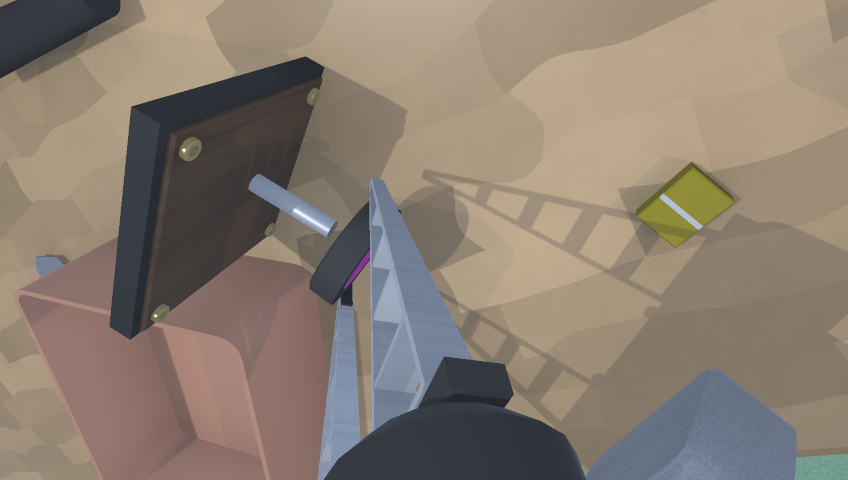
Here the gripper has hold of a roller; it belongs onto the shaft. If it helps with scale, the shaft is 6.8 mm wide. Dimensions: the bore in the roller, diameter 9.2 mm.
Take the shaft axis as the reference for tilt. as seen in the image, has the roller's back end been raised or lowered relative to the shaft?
it's been lowered.
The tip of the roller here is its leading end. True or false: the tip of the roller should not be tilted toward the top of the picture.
True
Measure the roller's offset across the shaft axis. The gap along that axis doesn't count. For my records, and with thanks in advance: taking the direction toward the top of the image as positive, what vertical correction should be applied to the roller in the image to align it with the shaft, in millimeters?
+1.4 mm
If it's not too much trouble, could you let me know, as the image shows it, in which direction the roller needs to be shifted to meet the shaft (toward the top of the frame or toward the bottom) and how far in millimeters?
Toward the top of the frame, 1.4 mm
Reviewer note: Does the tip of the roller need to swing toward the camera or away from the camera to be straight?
The tip needs to swing 3° away from the camera.
